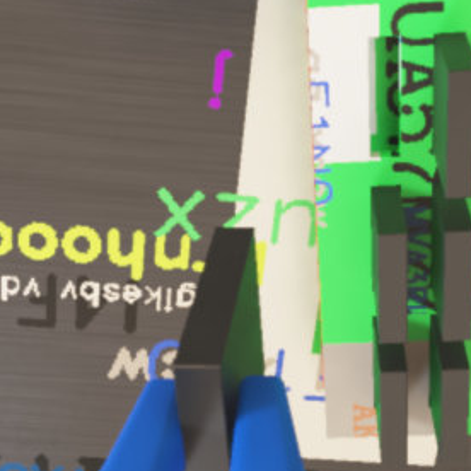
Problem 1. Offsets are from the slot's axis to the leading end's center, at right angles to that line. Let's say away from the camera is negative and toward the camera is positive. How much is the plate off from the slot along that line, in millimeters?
-7 mm
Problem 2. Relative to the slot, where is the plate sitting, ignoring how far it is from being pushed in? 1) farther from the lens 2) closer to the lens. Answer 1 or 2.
1
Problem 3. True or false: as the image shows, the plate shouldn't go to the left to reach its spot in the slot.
True
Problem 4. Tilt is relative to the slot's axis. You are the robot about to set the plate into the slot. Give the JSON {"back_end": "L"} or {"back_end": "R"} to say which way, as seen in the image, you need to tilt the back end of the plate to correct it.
{"back_end": "R"}
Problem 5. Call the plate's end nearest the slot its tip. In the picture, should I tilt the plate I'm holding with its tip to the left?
Yes
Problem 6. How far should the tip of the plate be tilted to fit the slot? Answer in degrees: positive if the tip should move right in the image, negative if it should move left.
-4°
